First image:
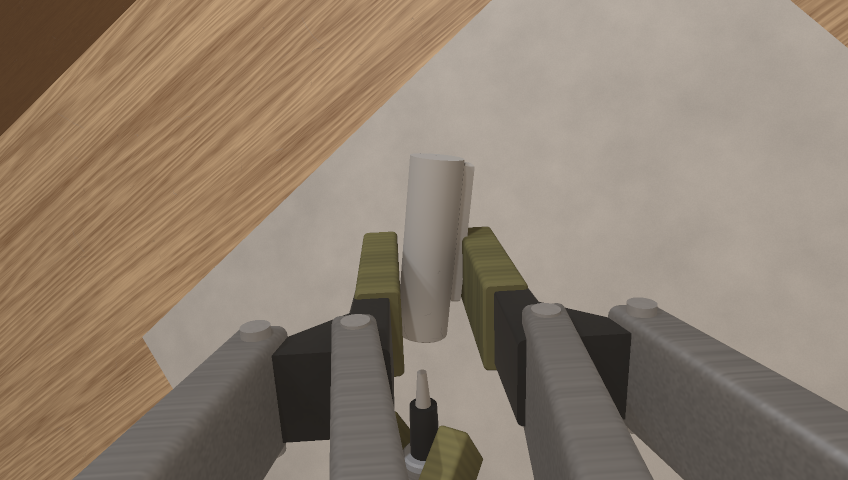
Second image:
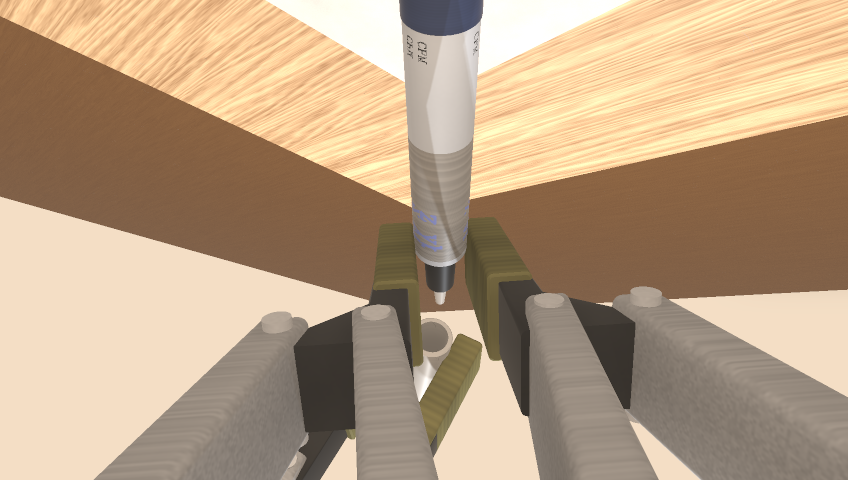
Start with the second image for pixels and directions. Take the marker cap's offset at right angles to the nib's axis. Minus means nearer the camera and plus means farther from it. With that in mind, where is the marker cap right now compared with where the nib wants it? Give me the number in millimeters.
-3.8 mm

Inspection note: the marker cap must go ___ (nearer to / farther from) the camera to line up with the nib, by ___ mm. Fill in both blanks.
Farther from, 3.8 mm

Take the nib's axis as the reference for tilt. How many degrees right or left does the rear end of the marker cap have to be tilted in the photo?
5° right.

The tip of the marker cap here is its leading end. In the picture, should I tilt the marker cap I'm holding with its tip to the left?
Yes

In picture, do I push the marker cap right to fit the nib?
Yes

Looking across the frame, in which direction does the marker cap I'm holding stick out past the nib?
To the left.

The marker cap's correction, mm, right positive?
2.4 mm

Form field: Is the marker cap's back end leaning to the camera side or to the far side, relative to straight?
The back end leans 5° to the far side.

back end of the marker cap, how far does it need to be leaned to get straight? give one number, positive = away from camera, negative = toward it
-5°

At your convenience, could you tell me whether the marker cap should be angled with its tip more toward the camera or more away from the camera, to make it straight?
Away
